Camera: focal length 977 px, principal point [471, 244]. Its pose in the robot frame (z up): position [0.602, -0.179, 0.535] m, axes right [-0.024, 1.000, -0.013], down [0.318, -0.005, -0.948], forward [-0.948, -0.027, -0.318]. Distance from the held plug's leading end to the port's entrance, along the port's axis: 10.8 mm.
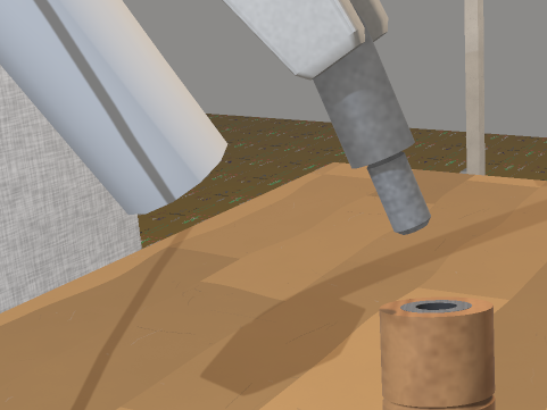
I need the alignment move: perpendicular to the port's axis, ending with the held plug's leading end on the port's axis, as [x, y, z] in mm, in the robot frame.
[0.3, 2.7, 0.1]

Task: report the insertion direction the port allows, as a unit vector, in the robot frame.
[0.21, 0.01, -0.98]

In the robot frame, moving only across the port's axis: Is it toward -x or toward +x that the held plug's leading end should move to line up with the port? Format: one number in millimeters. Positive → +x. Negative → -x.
+0.3

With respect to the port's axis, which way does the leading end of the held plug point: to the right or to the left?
right

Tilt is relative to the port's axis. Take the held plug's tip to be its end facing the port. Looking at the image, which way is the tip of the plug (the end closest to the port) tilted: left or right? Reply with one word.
right

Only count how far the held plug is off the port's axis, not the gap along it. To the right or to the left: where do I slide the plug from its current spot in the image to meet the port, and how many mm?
To the right, 2.6 mm

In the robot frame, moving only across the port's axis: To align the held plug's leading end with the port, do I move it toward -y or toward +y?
+y

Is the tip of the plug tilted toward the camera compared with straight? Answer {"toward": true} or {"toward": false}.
{"toward": false}

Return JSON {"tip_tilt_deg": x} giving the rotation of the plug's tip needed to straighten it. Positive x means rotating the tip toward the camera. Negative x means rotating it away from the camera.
{"tip_tilt_deg": 6.9}

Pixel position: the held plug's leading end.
[414, 228]

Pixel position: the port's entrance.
[436, 306]

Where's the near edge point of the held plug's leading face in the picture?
[415, 231]

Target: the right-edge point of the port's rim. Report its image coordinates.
[457, 305]

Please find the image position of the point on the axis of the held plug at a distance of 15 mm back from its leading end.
[371, 127]

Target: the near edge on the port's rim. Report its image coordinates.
[436, 310]

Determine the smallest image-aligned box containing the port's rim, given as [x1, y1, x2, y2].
[415, 302, 457, 310]

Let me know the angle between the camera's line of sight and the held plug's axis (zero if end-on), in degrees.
78.6

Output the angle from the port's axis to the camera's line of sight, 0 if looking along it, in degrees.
79.9

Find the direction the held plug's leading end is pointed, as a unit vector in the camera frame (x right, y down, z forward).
[0.37, 0.90, 0.23]

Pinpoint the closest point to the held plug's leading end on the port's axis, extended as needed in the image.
[434, 228]

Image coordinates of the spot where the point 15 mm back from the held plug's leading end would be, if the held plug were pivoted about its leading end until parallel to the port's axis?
[411, 118]

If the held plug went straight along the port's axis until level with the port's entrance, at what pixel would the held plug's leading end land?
[417, 306]

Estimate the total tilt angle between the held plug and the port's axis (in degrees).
21.9
